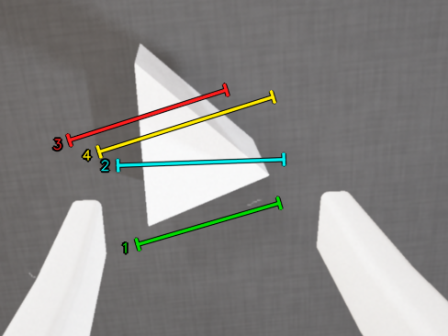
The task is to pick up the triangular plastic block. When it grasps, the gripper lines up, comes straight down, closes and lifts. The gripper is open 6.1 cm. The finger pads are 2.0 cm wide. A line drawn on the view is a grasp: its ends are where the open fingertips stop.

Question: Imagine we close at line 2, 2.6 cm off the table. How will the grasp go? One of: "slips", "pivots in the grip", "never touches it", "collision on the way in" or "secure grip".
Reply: secure grip
